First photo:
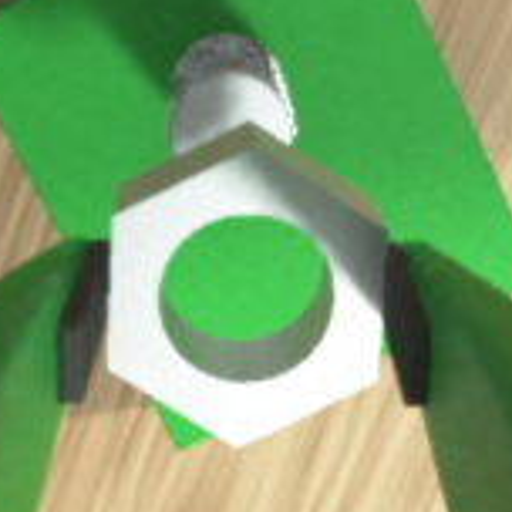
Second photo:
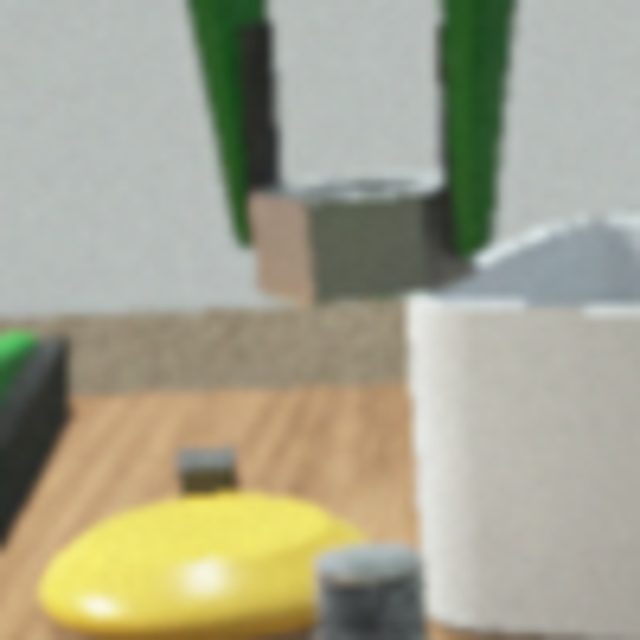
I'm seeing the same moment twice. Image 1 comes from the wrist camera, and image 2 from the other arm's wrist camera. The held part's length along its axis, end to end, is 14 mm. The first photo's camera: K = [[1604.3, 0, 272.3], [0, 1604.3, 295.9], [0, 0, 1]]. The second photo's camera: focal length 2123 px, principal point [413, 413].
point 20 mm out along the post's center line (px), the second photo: [360, 415]
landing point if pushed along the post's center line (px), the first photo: [235, 182]
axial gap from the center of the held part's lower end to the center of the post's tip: 0.036 m
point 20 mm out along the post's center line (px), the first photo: [233, 169]
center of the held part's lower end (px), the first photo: [240, 261]
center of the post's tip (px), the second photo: [369, 558]
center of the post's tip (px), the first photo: [230, 134]
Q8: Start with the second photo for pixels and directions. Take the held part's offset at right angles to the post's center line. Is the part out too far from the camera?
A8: Yes
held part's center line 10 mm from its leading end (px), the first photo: [245, 289]
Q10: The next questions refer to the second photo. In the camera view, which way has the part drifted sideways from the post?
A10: To the right
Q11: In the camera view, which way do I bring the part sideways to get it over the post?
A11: To the left
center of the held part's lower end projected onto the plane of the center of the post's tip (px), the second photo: [383, 545]
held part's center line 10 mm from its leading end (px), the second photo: [361, 213]
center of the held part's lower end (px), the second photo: [367, 286]
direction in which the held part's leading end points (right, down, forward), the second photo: [0.08, 0.97, 0.21]
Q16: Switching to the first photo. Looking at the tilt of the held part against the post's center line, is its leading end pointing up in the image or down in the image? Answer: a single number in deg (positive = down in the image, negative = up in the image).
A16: 0
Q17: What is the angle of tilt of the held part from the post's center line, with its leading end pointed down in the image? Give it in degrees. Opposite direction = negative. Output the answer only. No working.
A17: 0
